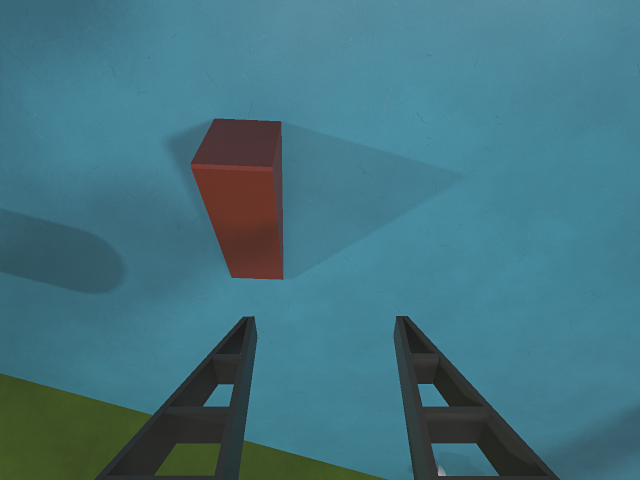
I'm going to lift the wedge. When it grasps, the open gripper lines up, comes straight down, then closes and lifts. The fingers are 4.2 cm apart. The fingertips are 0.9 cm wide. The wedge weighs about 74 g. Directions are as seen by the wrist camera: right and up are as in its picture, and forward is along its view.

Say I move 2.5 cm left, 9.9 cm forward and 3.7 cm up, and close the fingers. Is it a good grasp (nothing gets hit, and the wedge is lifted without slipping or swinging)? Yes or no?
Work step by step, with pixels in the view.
Open fingertips: [237, 220] and [315, 219]
Their height above the table: 0.9 cm
Way in: a finger hits the wedge at [231, 232].
Answer: No
